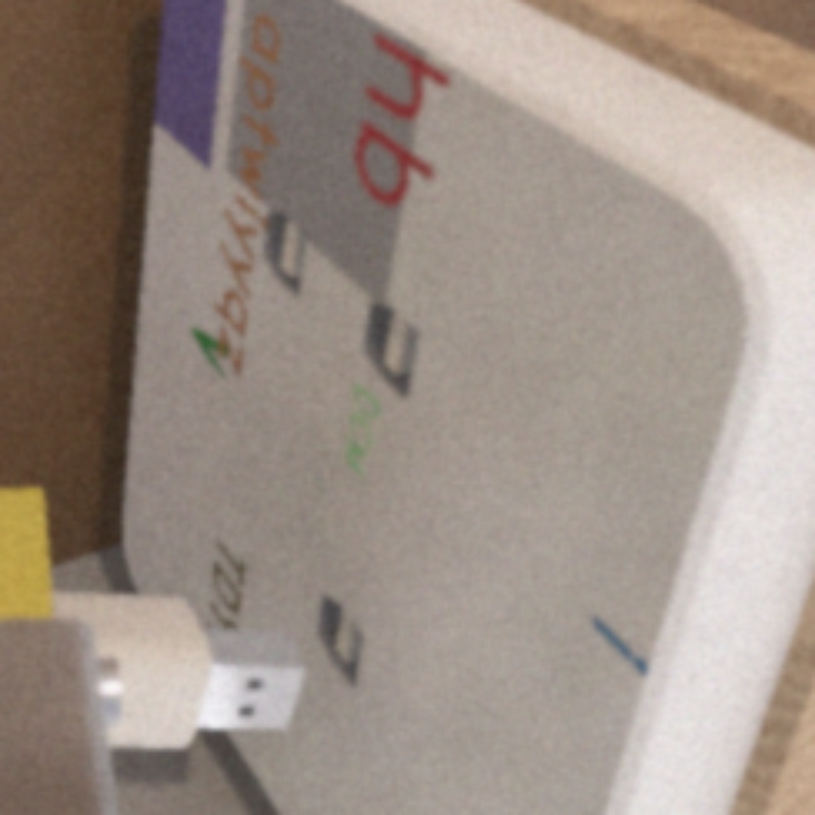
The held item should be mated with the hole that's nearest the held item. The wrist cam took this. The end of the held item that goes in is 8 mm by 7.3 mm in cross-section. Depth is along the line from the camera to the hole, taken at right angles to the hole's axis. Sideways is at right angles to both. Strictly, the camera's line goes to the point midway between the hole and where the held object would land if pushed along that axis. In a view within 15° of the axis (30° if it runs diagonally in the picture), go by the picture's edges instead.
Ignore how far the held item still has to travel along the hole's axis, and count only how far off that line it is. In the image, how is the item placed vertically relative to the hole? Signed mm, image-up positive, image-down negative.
-1.9 mm

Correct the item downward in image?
No

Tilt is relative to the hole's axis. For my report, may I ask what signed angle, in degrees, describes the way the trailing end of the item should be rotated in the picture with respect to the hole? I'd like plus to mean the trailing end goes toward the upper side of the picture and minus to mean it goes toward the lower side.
-16°

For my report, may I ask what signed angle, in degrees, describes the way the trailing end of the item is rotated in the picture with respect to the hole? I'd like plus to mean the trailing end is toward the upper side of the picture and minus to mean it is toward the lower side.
+16°
